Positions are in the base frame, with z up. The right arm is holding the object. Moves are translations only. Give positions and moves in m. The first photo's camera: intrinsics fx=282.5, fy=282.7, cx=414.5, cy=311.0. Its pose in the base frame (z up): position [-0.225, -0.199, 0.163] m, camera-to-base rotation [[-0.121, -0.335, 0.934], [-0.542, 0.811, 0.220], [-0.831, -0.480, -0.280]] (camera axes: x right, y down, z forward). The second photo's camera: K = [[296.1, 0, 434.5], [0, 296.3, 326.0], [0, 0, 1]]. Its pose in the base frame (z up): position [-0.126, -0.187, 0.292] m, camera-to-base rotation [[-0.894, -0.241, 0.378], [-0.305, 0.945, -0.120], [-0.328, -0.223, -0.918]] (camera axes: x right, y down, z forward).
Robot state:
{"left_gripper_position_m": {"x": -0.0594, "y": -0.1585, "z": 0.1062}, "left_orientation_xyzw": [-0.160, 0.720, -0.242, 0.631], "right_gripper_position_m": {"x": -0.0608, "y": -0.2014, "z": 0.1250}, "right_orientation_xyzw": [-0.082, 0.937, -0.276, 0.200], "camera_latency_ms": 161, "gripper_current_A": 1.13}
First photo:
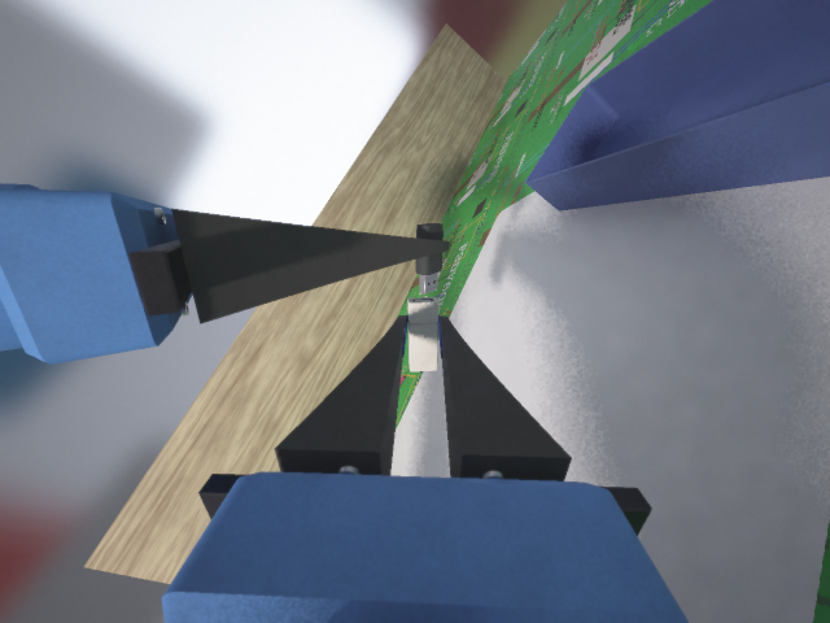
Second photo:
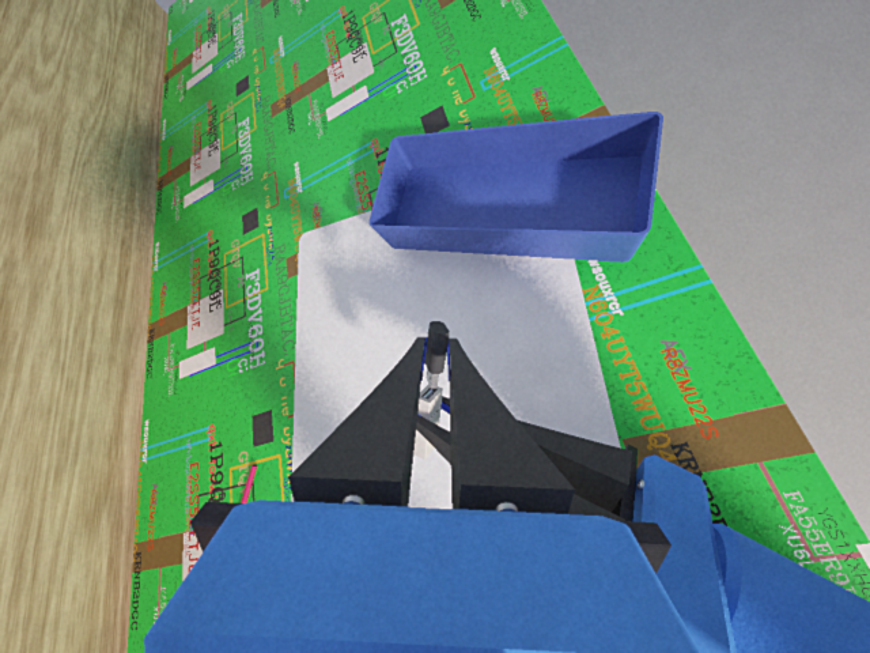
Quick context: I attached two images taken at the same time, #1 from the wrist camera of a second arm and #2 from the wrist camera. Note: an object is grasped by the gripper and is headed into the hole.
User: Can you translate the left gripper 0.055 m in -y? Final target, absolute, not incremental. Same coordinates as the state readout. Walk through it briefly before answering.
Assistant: Now at {"x": -0.0594, "y": -0.1585, "z": 0.1062}
Move by {"x": 0.0000, "y": -0.0550, "z": 0.0000}
x: -0.0594 + 0.0000 = -0.0594
y: -0.1585 - 0.0550 = -0.2135
z: 0.1062 + 0.0000 = 0.1062
Answer: {"x": -0.0594, "y": -0.2135, "z": 0.1062}
